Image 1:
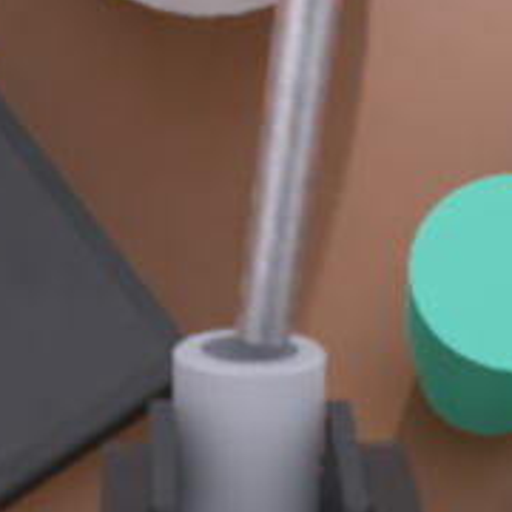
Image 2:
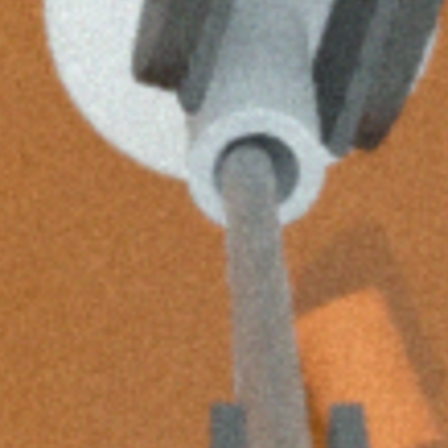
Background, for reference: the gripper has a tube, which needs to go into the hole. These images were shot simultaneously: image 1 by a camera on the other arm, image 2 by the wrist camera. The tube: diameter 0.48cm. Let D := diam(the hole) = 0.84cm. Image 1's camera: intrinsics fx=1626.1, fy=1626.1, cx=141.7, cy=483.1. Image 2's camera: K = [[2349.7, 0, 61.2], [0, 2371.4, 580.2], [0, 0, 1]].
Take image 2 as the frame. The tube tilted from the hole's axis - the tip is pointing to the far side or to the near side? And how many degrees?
Far side, 13°

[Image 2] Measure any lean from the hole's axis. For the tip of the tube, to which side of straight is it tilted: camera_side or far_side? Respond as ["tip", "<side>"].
["tip", "far_side"]

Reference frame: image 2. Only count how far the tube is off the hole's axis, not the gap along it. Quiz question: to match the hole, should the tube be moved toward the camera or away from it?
Away from it

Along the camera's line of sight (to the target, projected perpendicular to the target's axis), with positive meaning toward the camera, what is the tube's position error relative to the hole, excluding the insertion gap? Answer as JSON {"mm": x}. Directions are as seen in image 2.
{"mm": 1.1}

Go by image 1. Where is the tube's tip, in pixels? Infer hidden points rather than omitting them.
(263, 332)

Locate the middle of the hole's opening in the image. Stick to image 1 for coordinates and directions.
(249, 348)

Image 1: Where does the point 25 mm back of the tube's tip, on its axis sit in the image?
(303, 39)

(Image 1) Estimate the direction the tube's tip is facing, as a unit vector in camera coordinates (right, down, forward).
[-0.08, 0.84, 0.54]

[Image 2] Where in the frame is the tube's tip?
(247, 171)

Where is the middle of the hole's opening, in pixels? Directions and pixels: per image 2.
(255, 173)

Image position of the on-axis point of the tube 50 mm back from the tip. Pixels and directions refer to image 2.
(264, 345)

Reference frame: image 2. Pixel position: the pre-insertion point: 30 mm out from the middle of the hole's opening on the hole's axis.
(268, 339)

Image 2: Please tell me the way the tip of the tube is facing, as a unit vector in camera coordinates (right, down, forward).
[0.05, -0.41, 0.91]

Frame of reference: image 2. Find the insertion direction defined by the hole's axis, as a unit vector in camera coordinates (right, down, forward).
[0.03, -0.60, 0.80]

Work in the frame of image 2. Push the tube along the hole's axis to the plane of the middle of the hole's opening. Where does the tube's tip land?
(247, 163)

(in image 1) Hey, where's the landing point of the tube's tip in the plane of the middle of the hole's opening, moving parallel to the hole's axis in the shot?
(262, 351)

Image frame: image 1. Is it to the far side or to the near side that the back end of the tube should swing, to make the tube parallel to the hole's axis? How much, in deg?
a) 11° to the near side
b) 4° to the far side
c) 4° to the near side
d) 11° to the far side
d

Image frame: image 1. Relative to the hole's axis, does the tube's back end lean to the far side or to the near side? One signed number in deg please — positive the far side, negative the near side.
-11
